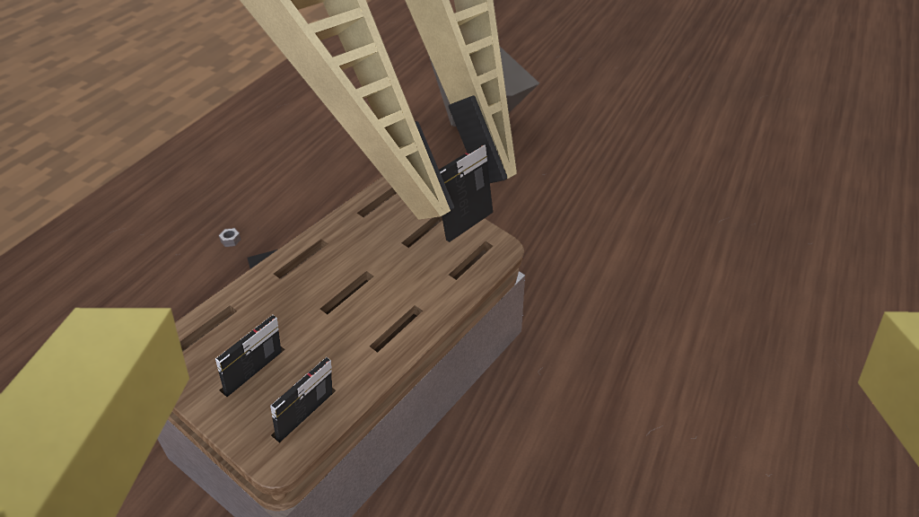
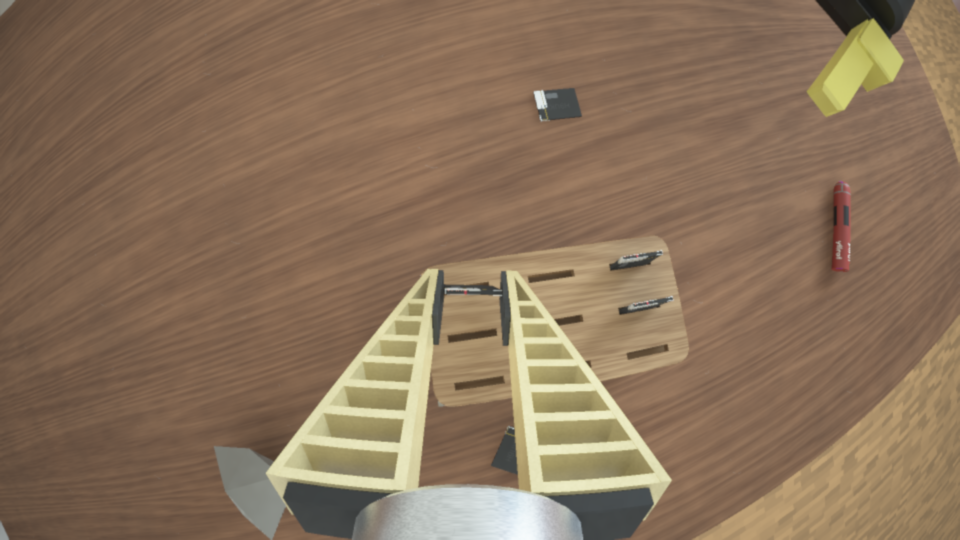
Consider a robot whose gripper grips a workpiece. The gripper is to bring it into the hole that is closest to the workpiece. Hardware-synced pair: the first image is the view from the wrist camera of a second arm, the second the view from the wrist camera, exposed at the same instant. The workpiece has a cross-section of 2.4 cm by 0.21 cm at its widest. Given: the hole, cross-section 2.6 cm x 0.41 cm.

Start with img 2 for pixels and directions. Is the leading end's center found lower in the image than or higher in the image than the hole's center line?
lower
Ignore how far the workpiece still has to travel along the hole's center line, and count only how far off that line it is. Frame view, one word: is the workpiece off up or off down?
down
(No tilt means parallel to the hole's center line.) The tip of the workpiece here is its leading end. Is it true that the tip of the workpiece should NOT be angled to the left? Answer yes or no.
yes
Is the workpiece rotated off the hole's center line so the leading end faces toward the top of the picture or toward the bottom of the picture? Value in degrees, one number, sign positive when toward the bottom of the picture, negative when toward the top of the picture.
-15
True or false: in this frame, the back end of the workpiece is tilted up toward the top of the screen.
False
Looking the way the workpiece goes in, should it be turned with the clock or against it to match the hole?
Against it
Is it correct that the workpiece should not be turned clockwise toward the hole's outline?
Yes
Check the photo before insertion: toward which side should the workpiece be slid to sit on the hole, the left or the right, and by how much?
The left, 1.6 mm
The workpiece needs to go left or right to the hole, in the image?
Left
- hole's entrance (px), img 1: (471, 260)
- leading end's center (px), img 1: (470, 226)
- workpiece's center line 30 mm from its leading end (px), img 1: (460, 162)
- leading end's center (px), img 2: (468, 286)
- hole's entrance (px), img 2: (465, 288)
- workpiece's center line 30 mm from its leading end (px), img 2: (473, 292)
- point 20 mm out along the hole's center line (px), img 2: (464, 280)
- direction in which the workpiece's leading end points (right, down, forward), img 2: [-0.10, -0.03, 0.99]
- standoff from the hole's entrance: 18.8 mm
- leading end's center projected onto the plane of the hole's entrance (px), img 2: (468, 293)
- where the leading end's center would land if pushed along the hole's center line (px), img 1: (464, 257)
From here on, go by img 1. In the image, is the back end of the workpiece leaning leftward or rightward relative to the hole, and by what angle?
Leftward, 15°
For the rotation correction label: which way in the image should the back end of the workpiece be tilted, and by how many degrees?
Right, 15°
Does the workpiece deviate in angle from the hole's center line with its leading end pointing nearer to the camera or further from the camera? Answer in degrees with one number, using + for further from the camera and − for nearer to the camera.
-6
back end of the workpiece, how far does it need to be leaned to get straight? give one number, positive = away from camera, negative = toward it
-6°
